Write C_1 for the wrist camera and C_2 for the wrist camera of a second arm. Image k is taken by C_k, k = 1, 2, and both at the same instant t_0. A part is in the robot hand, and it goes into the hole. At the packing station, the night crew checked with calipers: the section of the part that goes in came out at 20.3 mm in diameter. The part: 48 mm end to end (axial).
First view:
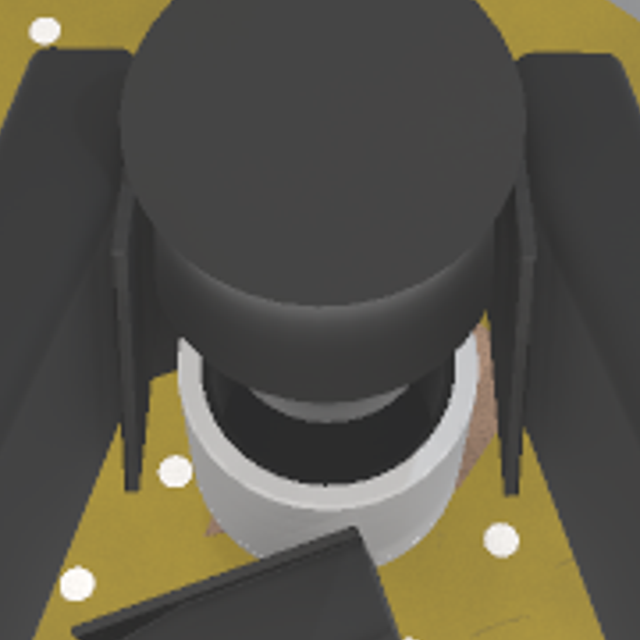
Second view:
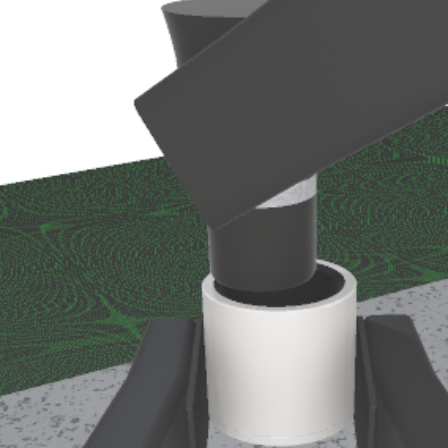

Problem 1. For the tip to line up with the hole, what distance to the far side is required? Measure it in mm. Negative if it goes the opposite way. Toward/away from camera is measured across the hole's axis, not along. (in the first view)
-3.2
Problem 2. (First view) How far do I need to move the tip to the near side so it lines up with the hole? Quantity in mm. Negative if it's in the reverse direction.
3.2
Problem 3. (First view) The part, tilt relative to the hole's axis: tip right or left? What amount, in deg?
0.8° right
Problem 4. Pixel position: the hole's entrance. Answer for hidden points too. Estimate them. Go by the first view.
(327, 362)
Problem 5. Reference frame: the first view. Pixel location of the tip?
(328, 326)
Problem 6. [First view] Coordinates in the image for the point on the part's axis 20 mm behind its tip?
(326, 250)
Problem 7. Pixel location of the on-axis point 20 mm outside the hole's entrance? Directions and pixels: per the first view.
(329, 289)
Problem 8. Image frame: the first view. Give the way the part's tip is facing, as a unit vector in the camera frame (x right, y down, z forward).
[0.02, 0.39, 0.92]
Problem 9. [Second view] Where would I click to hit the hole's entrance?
(279, 281)
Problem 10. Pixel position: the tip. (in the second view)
(263, 272)
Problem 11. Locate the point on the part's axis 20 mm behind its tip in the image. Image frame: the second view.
(260, 169)
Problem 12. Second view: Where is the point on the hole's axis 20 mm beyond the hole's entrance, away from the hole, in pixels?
(277, 178)
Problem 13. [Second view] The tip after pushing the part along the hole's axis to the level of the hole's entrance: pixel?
(263, 279)
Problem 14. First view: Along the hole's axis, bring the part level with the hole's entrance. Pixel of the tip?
(328, 331)
